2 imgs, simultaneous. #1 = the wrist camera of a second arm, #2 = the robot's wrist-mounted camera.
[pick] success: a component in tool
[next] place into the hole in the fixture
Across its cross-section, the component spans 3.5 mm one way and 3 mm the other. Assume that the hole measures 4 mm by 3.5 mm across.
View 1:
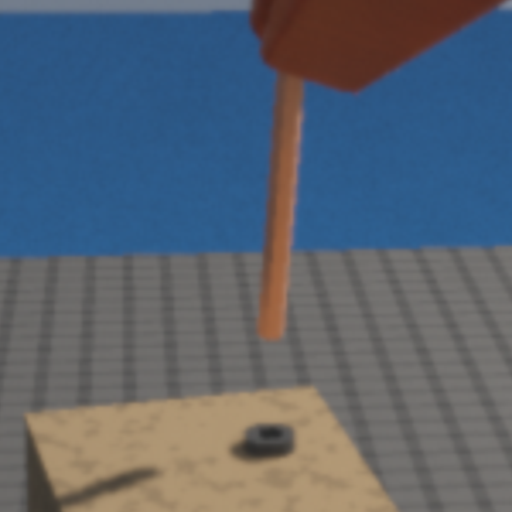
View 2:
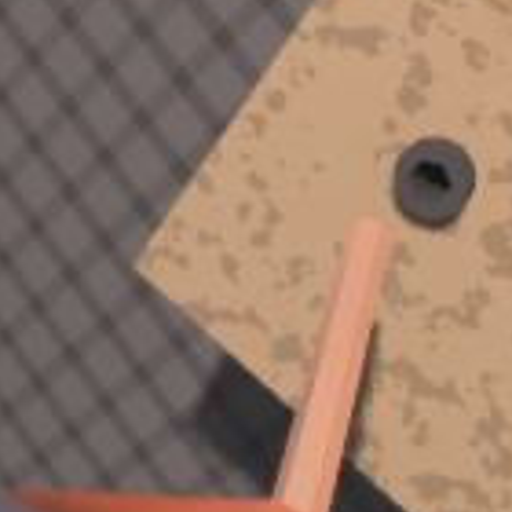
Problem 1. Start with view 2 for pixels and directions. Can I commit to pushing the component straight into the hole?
No. Tilt the component's tail end 13.8 deg to the left and 11.0 deg toward the top of the picture, pivoting on its tip. Roll it 2.7 deg anticlockwise, as seen from its tail end. Then guide it straight in.
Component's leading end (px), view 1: [270, 333]
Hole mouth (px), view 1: [269, 433]
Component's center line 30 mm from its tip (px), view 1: [285, 143]
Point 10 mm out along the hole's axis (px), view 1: [270, 363]
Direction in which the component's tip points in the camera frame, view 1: [-0.12, 0.75, 0.65]
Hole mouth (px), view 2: [429, 181]
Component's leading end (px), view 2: [369, 234]
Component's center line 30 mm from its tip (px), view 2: [302, 494]
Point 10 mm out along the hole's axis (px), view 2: [388, 217]
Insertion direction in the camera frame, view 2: [0.47, -0.29, 0.83]
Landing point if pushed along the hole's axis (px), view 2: [429, 182]
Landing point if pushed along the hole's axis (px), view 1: [269, 433]
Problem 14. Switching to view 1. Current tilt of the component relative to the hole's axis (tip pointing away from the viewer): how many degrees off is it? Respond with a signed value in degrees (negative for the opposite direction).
17.5
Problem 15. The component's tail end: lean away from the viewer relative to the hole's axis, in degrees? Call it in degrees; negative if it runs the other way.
-17.5
